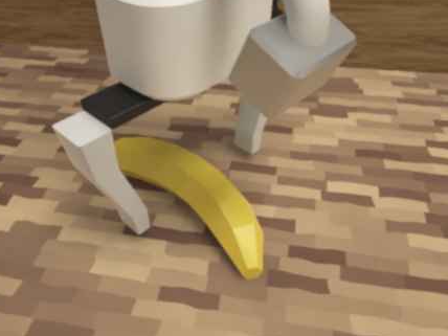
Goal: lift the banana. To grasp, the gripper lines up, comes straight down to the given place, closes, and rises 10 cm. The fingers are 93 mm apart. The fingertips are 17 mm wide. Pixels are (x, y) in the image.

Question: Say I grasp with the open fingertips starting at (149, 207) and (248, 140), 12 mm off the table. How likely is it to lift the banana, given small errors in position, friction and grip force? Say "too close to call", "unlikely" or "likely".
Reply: too close to call
